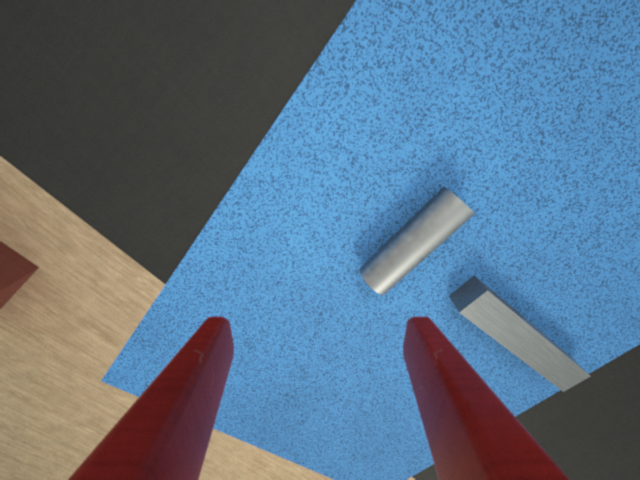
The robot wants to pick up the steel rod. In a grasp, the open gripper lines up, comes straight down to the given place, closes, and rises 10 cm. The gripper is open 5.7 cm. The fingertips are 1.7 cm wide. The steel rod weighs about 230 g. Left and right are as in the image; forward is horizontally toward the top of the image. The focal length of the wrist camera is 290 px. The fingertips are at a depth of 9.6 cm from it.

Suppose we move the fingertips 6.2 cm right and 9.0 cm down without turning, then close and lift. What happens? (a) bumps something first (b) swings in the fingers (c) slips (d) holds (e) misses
d

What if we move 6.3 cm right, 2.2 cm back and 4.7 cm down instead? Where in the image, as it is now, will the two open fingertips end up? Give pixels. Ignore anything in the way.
(385, 299) and (497, 299)

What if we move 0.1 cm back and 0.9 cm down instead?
(238, 318) and (398, 318)
